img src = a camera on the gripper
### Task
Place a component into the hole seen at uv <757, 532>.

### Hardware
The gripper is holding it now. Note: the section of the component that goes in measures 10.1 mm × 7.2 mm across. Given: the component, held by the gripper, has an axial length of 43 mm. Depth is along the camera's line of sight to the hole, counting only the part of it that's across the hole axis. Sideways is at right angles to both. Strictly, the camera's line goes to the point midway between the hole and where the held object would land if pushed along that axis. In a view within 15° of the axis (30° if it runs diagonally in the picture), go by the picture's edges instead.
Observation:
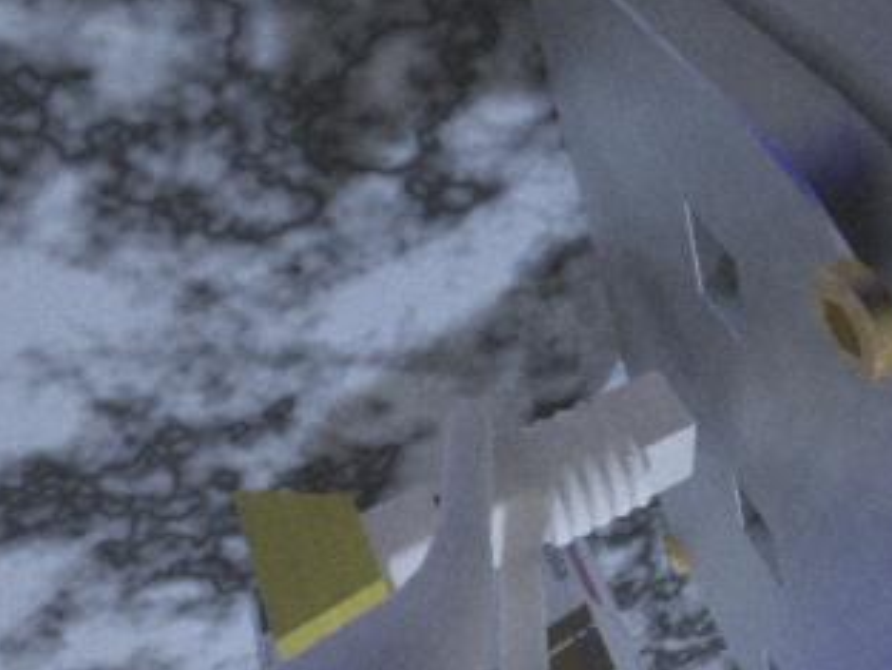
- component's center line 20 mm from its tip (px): [502, 506]
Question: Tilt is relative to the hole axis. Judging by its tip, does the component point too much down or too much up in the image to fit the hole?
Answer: up
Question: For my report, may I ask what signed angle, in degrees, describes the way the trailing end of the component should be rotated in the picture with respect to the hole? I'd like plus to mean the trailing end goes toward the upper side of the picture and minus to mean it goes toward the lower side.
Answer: +2°
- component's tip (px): [675, 421]
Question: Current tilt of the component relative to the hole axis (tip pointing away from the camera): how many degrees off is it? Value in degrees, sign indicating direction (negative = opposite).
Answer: 7
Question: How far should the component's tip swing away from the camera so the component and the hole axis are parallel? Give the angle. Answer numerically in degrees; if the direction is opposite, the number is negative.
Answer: -7
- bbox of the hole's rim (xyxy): [733, 474, 781, 591]
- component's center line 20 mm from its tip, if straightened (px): [499, 502]
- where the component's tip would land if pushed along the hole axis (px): [704, 408]
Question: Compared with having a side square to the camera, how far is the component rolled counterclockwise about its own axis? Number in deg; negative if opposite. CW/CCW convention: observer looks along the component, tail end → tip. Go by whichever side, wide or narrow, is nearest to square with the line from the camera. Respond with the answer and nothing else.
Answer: 26
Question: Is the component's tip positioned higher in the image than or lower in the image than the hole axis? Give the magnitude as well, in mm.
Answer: 13 mm higher
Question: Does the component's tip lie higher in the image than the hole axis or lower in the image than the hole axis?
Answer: higher
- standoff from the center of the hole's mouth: 3 mm
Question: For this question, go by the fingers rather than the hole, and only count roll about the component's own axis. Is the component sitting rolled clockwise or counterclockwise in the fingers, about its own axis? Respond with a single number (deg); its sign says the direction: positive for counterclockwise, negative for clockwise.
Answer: -29
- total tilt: 8 degrees
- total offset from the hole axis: 14 mm
